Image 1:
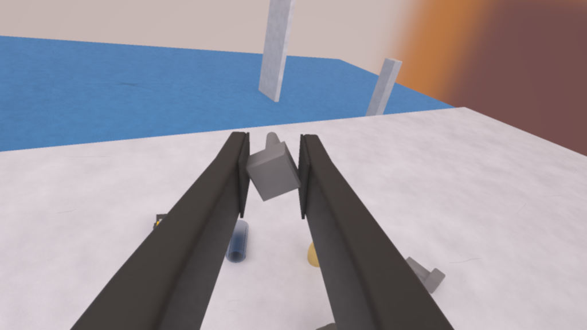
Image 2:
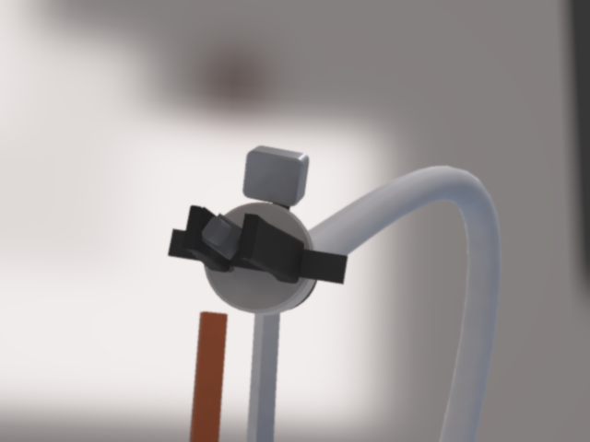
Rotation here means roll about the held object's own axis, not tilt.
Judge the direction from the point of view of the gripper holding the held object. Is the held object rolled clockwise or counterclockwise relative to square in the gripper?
counterclockwise
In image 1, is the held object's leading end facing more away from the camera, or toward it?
away
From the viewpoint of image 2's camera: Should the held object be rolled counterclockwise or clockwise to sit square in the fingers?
counterclockwise
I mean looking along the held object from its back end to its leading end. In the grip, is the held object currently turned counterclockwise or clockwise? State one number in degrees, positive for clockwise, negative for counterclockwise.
-26
